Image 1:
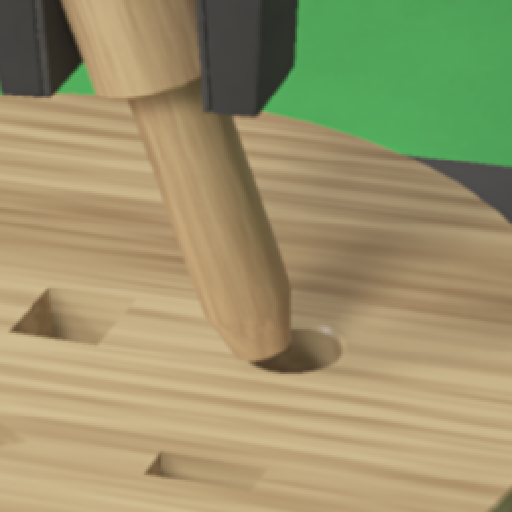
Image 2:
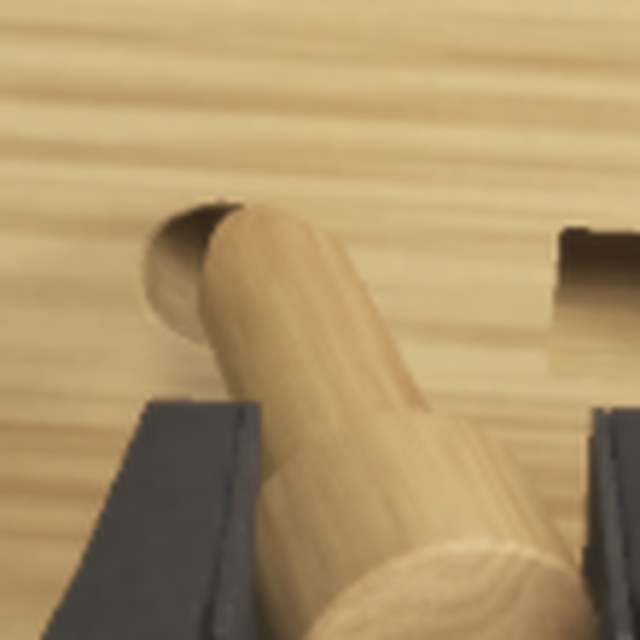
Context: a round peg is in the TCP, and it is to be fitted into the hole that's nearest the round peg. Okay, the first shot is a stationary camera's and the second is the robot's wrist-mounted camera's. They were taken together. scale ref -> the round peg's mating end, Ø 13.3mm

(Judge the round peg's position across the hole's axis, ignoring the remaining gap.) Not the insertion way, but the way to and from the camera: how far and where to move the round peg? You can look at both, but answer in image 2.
5 mm farther from the camera

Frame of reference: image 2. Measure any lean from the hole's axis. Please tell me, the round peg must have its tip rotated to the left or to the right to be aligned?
To the right.

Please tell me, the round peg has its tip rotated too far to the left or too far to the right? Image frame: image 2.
Too far to the left.

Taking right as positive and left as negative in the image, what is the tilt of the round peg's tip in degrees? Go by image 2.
-15°

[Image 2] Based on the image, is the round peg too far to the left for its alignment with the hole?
No

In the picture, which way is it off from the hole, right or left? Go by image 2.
right

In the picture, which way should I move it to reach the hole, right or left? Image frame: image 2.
left
